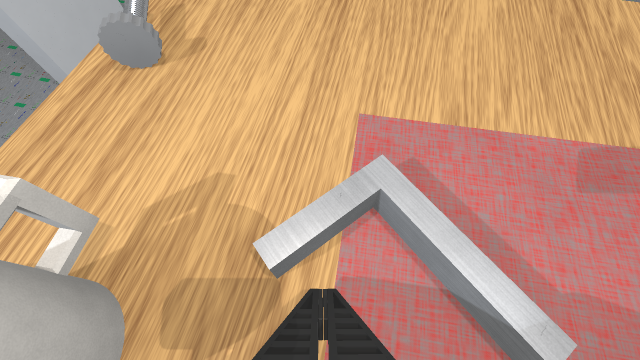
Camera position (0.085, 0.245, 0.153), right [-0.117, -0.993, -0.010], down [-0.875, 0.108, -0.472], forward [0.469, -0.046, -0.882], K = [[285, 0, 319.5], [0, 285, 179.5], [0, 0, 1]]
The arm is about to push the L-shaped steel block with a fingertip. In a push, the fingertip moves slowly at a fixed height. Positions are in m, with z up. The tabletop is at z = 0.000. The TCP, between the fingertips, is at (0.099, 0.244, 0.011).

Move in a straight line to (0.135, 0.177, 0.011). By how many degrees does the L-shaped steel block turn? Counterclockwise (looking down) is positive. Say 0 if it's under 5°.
0
